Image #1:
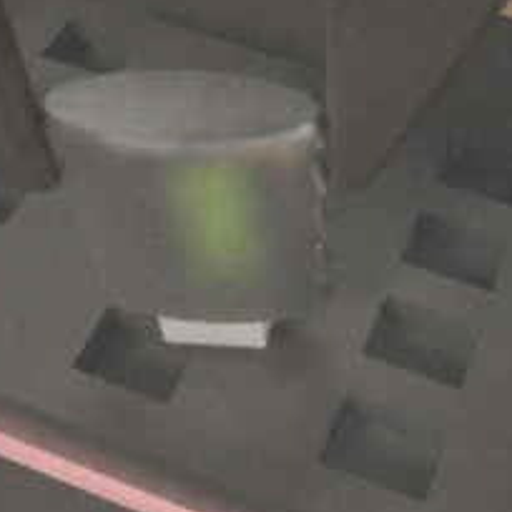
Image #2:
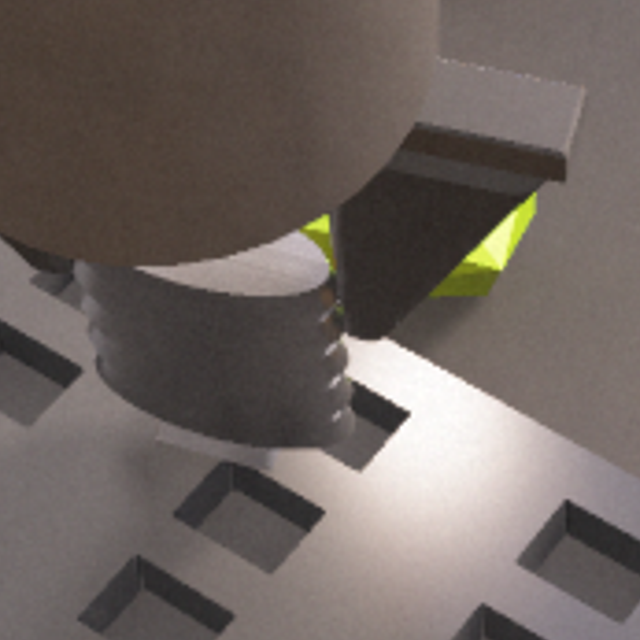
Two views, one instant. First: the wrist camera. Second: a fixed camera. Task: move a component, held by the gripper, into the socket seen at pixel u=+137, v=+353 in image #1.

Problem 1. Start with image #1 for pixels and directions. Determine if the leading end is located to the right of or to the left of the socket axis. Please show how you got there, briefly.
Leading end at [222, 316], socket at [137, 353]
Gap along the axis ≈ 2.0 mm
Pushed straight in, it lands at [222, 322]
Its miss has a component of 90.4 px right
Scale that way ≈ 5.99 px/mm
Offset = 90.4 / 5.99 = 15.1 mm
Answer: right
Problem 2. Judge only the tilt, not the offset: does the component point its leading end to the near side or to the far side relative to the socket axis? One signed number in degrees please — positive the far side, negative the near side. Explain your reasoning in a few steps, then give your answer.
Leading end at [222, 316]
30 mm back along its center line: [198, 198]
If it were straight, that would be at [205, 214]
The difference has a component of 18.1 px to the far side
At about 5.64 px/mm, that's 18.1 / 5.64 = 3.2 mm
Its rear end leans asin(3.2 / 30) = 6° that way, so its leading end points to the near side
Answer: -6
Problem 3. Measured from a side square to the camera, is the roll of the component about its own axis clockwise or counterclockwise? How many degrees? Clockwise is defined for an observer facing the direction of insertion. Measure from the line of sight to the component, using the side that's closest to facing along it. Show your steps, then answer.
Across its leading end, its midline runs from [175, 313] to [269, 319]
Square to the camera, that would run from [174, 326] to [268, 306]
So it's rolled about 18° clockwise
Answer: clockwise, 18°
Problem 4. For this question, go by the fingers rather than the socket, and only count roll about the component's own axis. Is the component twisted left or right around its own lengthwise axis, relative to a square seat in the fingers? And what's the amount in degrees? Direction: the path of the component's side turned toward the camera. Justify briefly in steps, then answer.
Across its leading end, its midline runs from [175, 313] to [269, 319]
Square in the fingers, that would run from [174, 316] to [269, 316]
So it's rolled about 4° left
Answer: left, 4°
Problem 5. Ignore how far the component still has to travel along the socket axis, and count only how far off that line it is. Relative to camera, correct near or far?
Near
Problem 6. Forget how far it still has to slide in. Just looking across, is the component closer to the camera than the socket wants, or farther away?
farther away
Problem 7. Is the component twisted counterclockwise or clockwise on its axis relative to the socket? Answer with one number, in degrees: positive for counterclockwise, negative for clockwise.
16
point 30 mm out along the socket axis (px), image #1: [103, 256]
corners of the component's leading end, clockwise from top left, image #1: [181, 286], [273, 292], [264, 347], [168, 341]
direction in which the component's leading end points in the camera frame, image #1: [0.00, 0.64, 0.77]
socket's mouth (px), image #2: [337, 414]
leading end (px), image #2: [230, 423]
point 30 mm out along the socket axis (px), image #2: [321, 284]
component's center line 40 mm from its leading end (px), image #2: [203, 271]
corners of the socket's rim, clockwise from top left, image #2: [314, 357], [413, 412], [360, 474], [260, 416]
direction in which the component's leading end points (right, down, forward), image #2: [0.00, 0.56, 0.83]
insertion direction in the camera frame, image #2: [0.02, 0.65, 0.76]
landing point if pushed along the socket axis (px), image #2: [231, 431]
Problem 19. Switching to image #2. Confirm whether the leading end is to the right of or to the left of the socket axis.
left
